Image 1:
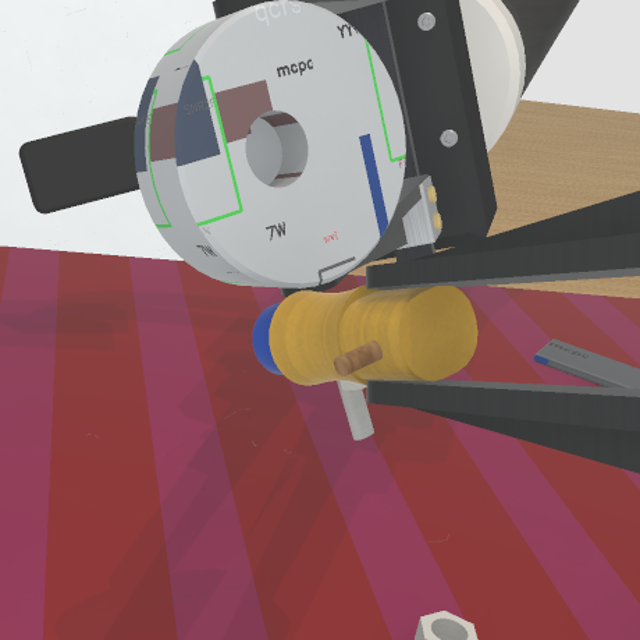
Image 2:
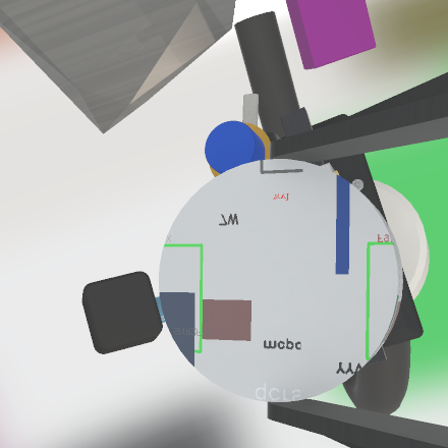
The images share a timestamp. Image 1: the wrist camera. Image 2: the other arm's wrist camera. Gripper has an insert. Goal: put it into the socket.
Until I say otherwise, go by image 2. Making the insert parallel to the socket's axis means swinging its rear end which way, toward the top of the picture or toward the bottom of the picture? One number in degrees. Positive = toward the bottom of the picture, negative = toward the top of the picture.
-4

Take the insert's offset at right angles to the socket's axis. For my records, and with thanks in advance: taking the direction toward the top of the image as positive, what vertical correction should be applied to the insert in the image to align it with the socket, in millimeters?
-27.6 mm

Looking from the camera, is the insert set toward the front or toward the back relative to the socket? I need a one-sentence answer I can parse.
It is set toward the back.

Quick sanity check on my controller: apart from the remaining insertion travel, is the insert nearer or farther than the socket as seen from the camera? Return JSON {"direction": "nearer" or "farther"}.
{"direction": "farther"}

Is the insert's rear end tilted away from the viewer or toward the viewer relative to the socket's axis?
Toward

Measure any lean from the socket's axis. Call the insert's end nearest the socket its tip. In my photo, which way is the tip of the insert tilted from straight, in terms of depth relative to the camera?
Away from the camera
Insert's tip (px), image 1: (280, 339)
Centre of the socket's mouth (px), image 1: (277, 149)
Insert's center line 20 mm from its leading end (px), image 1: (351, 336)
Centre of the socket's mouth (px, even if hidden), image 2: (265, 283)
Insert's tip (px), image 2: (229, 146)
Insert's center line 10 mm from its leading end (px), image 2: (242, 157)
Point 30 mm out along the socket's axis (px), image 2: (291, 283)
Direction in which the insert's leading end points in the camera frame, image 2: [-0.38, -0.08, -0.92]
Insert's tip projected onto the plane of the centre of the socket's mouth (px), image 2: (228, 146)
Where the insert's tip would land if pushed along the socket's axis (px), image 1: (278, 338)
